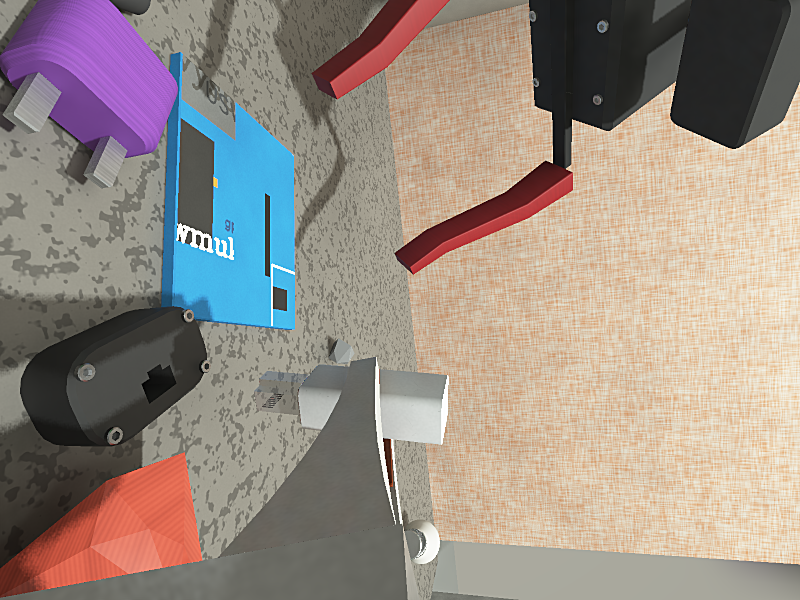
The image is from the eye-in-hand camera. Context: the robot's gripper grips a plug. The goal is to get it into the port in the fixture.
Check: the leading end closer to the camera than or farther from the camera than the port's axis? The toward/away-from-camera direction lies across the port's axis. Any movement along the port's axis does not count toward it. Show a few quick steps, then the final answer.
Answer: Leading end at (264, 390), port at (159, 383)
Gap along the axis ≈ 38.1 mm
Pushed straight in, it lands at (162, 393)
Its miss has a component of 3.8 px farther from the camera
Scale that way ≈ 2.46 px/mm
Offset = 3.8 / 2.46 = 1.5 mm
Final answer: Farther

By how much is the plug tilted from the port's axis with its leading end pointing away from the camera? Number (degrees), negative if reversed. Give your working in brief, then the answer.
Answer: If it were straight, the plug would be seen about 57° from end-on
It's seen about 61° from end-on
Its rear end leans 61 - 57 = 4° farther from the camera, so its leading end points closer to the camera
Final answer: -4

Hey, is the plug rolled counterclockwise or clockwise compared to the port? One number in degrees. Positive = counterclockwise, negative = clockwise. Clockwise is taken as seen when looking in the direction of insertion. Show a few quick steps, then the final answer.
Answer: Across its leading end, its midline runs from (263, 378) to (266, 403)
Matched to the port, that would run from (262, 378) to (266, 402)
So it's rolled about 1° clockwise
Final answer: -1

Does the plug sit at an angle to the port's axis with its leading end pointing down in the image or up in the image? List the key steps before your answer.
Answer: Leading end at (264, 390)
50 mm back along its center line: (426, 406)
If it were straight, that would be at (424, 386)
The difference has a component of 20.5 px down in the image
At about 3.67 px/mm, that's 20.5 / 3.67 = 5.6 mm
Its rear end leans asin(5.6 / 50) = 6° that way, so its leading end points up in the image
Final answer: Up

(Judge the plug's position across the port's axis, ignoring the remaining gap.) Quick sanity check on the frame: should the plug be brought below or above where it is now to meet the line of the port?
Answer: Above
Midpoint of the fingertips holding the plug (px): (372, 395)
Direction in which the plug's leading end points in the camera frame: [-0.98, -0.04, 0.21]
